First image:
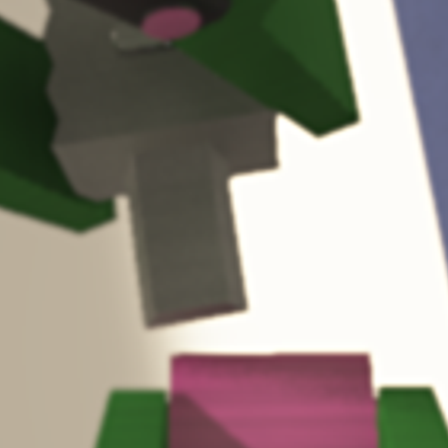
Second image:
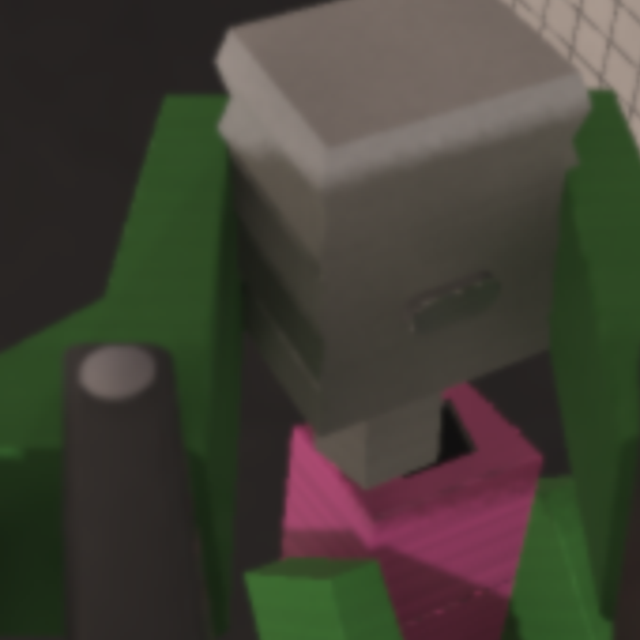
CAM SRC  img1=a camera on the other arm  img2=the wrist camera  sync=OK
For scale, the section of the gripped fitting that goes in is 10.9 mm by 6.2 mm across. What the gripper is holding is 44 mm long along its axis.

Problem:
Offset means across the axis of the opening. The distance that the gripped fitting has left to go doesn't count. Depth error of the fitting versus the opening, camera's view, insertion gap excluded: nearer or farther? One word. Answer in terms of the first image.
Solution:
nearer
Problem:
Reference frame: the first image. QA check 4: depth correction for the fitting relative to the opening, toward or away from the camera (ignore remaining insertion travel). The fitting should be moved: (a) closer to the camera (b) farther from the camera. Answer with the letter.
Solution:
b
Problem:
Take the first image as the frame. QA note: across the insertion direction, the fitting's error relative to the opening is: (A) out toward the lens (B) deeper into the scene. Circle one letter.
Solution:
A
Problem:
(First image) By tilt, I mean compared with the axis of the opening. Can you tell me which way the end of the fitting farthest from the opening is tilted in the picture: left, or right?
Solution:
Left
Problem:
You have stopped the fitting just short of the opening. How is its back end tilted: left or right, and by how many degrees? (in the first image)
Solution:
Left, 8°
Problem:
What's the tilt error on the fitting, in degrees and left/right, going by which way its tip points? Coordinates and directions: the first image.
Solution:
8° right
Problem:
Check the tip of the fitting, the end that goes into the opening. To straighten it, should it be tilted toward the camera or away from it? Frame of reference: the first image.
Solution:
Toward the camera
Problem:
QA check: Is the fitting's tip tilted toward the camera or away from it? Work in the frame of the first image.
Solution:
The tip is tilted 3° away from the camera.
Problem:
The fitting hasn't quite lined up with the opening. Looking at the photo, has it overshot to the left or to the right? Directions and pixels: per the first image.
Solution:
It has overshot to the left.
